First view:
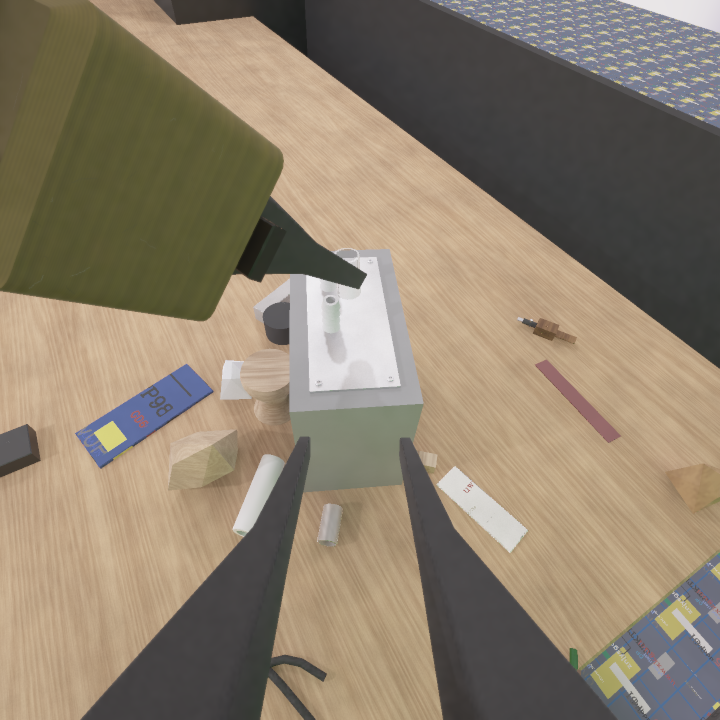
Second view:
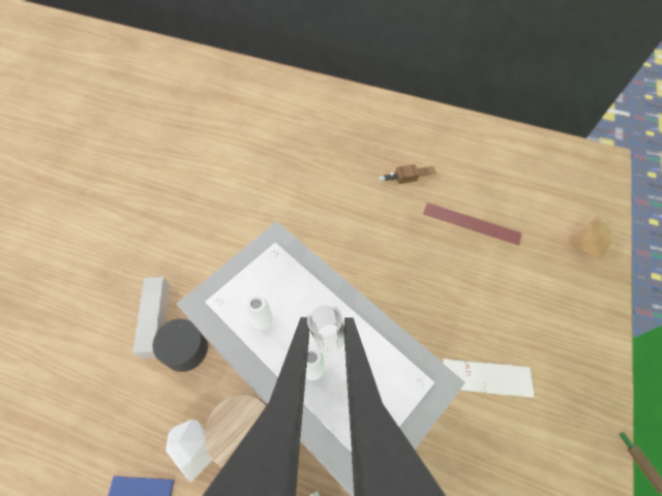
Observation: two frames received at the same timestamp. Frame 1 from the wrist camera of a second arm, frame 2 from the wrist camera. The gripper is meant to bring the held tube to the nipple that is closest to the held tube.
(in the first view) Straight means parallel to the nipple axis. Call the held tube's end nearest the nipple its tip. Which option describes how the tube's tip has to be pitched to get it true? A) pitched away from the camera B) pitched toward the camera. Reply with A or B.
A
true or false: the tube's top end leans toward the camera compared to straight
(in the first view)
false
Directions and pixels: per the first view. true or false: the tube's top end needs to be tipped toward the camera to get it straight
true
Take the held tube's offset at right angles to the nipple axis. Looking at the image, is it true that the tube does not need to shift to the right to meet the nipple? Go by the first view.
Yes
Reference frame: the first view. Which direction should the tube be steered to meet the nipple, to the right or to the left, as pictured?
It should be steered to the left.
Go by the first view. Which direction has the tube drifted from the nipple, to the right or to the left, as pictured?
It has drifted to the right.
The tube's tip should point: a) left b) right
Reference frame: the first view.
a
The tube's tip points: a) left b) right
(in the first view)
b
